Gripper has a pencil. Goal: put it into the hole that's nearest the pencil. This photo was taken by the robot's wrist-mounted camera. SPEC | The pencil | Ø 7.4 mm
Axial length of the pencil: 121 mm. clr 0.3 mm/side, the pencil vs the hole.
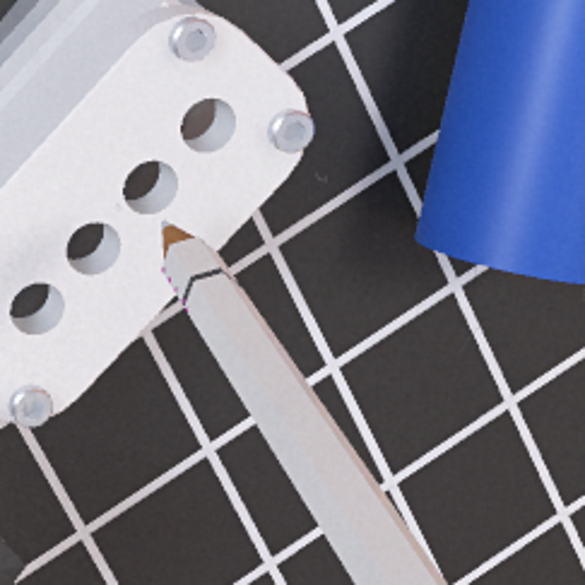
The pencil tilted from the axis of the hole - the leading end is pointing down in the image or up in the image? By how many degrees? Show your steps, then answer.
Leading end at (164, 222)
50 mm back along its center line: (302, 433)
If it were straight, that would be at (357, 380)
The difference has a component of 54.5 px down in the image
At about 8.62 px/mm, that's 54.5 / 8.62 = 6.3 mm
Its tail end leans asin(6.3 / 50) = 7° that way, so its leading end points up in the image
So: 7° up

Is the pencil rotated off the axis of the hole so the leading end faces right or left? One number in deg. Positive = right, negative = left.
6

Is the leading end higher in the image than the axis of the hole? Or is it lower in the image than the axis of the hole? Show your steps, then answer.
Leading end at (164, 222), hole at (150, 187)
Gap along the axis ≈ 12.2 mm
Pushed straight in, it lands at (128, 194)
Its miss has a component of 5.5 px down in the image
Scale that way ≈ 6.76 px/mm
Offset = 5.5 / 6.76 = 0.8 mm
So: Lower

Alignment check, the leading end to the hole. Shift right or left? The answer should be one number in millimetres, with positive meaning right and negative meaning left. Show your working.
Leading end at (164, 222), hole at (150, 187)
Gap along the axis ≈ 12.2 mm
Pushed straight in, it lands at (128, 194)
Its miss has a component of 21.6 px left
Scale that way ≈ 6.83 px/mm
Offset = 21.6 / 6.83 = 3.2 mm
So: 3.2
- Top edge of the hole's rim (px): (153, 160)
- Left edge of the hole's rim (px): (123, 188)
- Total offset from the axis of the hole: 3.3 mm
